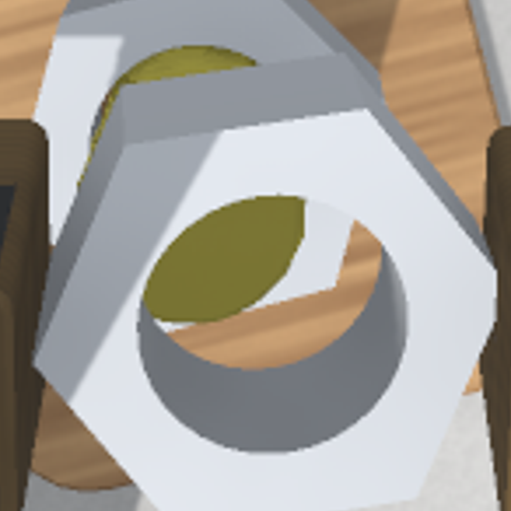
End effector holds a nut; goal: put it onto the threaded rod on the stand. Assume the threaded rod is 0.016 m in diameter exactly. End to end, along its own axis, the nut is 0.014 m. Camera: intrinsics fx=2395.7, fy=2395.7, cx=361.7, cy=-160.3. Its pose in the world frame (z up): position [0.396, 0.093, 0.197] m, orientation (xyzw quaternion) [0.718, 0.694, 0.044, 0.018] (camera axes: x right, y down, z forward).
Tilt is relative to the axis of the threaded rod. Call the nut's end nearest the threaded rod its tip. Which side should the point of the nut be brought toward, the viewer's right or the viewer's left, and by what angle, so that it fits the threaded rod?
The viewer's right, 4°
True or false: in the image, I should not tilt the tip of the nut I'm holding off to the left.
True
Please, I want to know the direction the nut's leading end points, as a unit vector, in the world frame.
[-0.09, -0.07, -0.99]
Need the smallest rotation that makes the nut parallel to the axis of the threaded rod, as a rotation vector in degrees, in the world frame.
[4, -5, 0]
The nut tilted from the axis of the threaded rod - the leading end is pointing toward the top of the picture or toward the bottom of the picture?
Up
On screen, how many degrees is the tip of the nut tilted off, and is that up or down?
5°, up
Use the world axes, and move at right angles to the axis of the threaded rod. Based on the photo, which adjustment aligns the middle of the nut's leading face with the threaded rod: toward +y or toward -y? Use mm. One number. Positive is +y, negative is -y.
-5
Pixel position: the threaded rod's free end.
(189, 216)
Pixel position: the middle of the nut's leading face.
(257, 250)
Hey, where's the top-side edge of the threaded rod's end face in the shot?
(189, 111)
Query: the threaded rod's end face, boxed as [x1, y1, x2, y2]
[84, 112, 295, 319]
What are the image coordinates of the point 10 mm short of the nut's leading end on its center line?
(269, 304)
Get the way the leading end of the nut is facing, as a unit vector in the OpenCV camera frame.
[-0.11, -0.17, 0.98]
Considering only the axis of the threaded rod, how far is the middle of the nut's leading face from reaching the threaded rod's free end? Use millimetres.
Can't tell exactly from nearly end-on: about 0 to 17 mm. A look from the side would settle it.
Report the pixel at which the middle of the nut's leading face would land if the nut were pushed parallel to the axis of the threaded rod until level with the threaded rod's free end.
(258, 240)
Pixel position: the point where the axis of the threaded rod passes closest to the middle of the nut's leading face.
(188, 226)
